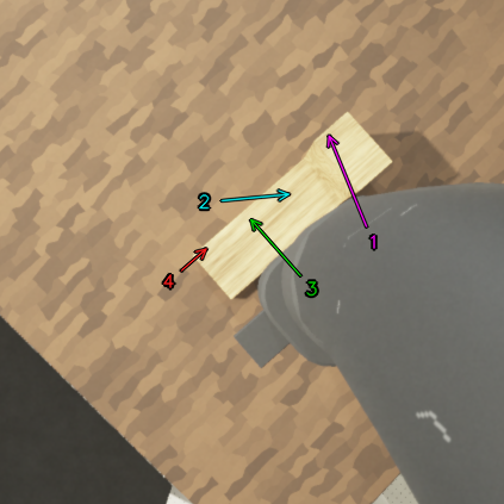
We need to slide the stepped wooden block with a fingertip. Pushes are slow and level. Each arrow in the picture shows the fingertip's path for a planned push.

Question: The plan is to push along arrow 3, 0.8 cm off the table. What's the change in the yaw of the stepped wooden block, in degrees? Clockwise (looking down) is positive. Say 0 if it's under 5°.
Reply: 34
